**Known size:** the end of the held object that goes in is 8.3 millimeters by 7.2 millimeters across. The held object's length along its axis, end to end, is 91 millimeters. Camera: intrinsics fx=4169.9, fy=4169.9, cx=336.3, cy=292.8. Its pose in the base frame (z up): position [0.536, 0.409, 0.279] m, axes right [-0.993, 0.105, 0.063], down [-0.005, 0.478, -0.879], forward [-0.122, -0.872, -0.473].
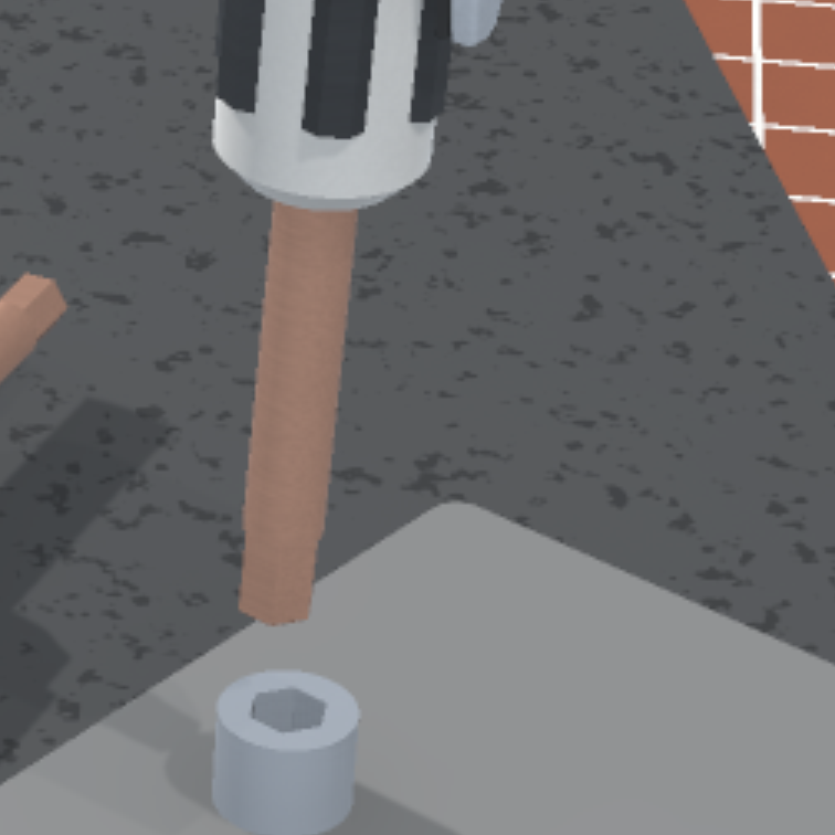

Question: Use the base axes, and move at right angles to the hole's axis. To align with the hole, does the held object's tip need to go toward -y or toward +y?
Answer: +y

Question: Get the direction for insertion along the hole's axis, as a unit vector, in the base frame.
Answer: [0.00, 0.00, -1.00]

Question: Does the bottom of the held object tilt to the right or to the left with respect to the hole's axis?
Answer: Left

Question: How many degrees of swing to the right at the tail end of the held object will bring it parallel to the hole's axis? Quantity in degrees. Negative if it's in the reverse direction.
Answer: -2

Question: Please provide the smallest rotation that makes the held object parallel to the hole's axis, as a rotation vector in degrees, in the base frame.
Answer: [1, 2, 0]

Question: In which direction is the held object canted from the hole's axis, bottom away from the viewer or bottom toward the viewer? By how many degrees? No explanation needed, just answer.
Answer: Away, 1°

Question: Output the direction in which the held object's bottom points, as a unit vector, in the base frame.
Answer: [0.03, -0.02, -1.00]
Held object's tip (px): [275, 607]
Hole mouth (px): [288, 710]
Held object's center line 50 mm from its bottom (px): [318, 181]
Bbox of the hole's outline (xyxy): [250, 688, 326, 732]
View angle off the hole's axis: 56°
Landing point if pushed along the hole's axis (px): [268, 699]
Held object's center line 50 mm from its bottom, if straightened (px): [303, 176]
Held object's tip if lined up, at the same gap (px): [294, 617]
